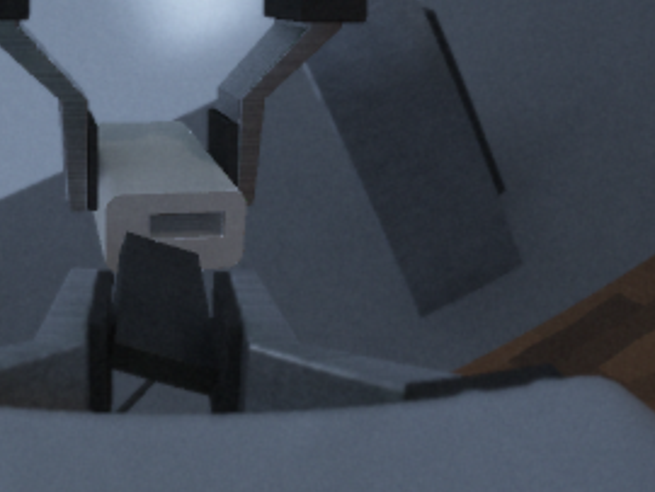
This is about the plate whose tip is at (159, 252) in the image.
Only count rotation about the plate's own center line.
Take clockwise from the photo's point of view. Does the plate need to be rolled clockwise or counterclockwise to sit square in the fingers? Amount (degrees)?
counterclockwise, 18°
